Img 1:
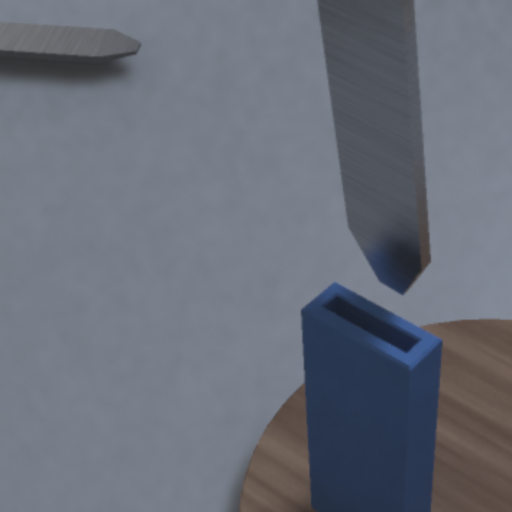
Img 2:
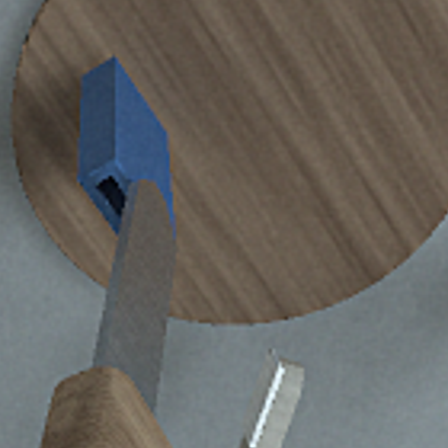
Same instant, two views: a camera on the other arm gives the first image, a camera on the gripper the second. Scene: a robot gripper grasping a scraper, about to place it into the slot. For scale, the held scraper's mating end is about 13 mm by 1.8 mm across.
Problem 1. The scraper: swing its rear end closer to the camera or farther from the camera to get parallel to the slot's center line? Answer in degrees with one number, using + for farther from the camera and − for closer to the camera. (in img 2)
-1
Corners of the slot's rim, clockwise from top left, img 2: (96, 185), (111, 176), (157, 242), (142, 250)
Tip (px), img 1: (393, 286)
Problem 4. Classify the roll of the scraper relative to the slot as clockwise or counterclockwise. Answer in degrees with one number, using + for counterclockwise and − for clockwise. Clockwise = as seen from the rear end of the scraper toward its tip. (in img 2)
-5
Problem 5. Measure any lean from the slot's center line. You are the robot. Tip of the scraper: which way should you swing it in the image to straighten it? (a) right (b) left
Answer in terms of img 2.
b
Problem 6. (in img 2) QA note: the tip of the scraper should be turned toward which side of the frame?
Left
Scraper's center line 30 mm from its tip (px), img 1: (374, 107)
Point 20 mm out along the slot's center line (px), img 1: (371, 203)
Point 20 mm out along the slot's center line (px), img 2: (128, 274)
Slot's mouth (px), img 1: (370, 322)
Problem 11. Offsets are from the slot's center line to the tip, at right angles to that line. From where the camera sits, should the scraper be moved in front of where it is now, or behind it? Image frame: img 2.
behind
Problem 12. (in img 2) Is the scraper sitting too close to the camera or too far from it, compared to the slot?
Too close
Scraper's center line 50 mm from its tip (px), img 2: (127, 368)
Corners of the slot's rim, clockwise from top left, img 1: (323, 305), (336, 294), (419, 339), (406, 351)
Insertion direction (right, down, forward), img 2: [0.05, -0.54, 0.84]
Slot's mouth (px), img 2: (127, 213)
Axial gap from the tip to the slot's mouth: 1 mm
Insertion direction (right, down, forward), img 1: [0.01, 0.70, 0.71]
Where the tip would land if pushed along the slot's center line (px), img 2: (157, 188)
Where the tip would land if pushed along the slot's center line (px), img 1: (393, 293)
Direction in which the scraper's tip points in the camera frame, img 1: [0.10, 0.66, 0.75]
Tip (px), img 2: (157, 192)
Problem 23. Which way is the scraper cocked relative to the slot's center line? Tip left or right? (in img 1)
Right
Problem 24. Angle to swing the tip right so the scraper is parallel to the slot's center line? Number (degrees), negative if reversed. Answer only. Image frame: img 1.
-5
